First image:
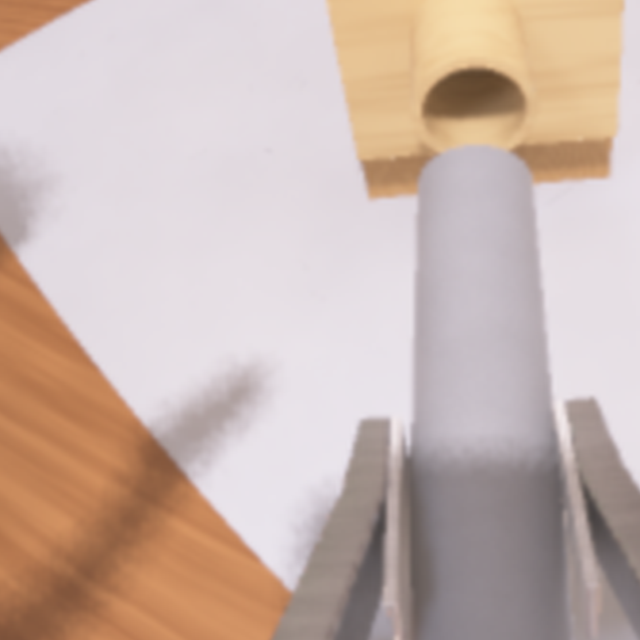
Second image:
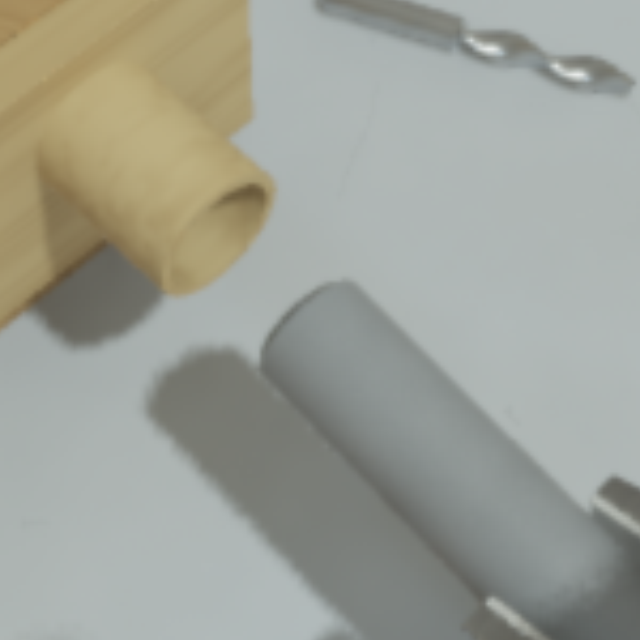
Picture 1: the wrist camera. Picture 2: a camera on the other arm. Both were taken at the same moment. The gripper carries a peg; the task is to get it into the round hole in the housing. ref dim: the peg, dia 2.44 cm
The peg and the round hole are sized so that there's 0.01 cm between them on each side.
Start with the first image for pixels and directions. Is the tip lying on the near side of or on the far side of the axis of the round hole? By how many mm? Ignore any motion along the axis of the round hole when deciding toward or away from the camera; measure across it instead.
far side, 1.4 mm
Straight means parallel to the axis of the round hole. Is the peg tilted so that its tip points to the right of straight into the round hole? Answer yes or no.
yes
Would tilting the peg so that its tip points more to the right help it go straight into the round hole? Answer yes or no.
no
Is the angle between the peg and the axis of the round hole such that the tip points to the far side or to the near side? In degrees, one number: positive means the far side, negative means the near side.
-3
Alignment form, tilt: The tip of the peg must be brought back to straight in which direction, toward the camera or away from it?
The tip must be brought back 3° away from the camera.
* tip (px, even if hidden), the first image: [475, 181]
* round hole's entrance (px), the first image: [474, 110]
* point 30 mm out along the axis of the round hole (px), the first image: [483, 195]
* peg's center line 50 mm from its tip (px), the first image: [481, 378]
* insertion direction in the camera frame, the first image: [-0.09, -0.73, 0.68]
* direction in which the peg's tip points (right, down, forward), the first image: [-0.05, -0.77, 0.64]
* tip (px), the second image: [301, 321]
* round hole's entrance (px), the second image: [219, 235]
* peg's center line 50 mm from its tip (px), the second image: [491, 515]
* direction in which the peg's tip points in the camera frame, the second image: [-0.67, -0.67, 0.33]
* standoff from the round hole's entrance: 23.5 mm
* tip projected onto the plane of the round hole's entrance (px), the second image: [214, 244]
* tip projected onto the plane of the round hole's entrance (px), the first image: [469, 116]
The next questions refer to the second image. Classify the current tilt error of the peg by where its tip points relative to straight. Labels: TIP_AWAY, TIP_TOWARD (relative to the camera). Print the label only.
TIP_TOWARD
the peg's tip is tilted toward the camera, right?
yes
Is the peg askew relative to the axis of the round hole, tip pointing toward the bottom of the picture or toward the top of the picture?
up
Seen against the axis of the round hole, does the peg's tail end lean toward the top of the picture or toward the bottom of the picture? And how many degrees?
down, 3°
